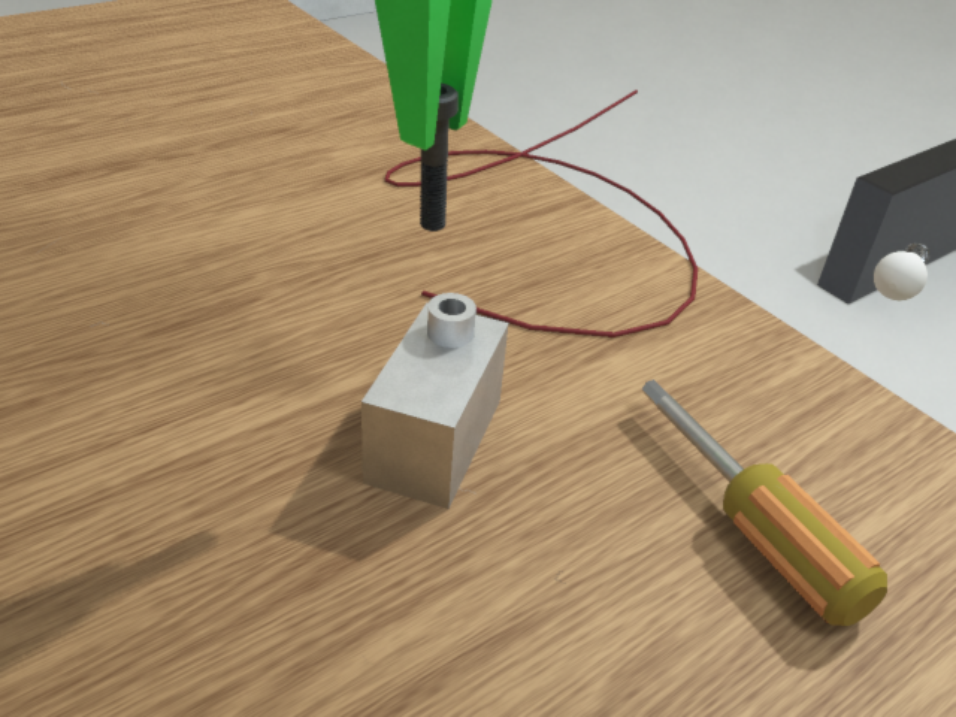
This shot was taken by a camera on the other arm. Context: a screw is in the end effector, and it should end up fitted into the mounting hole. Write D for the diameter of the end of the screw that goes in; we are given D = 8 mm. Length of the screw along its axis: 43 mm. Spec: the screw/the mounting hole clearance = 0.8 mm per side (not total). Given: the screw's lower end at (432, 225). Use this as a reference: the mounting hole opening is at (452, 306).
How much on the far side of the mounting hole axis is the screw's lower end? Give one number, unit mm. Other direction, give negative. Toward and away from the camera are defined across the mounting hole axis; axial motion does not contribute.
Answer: -11.7
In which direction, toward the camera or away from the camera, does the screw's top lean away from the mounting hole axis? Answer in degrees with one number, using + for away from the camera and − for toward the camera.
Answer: -1
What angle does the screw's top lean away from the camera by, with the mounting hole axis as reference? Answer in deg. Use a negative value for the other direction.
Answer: -1
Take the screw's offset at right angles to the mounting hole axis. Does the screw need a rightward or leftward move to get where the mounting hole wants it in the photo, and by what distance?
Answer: Rightward, 7.6 mm
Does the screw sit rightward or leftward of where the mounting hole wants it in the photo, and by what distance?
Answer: Leftward, 7.6 mm
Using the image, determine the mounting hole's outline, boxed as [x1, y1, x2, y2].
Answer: [438, 298, 466, 315]
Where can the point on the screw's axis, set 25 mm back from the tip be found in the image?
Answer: (434, 149)
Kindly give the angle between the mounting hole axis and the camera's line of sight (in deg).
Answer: 54°
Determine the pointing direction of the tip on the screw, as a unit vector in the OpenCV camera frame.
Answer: [-0.05, 0.76, 0.64]
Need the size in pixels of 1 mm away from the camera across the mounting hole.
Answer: 1.7
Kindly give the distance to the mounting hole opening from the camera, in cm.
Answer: 30.9 cm
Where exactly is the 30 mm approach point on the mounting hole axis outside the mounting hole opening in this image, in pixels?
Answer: (456, 230)
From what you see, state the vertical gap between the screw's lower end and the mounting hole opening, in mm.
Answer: 38.6 mm
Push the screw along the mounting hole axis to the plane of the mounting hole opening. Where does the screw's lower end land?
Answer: (428, 326)
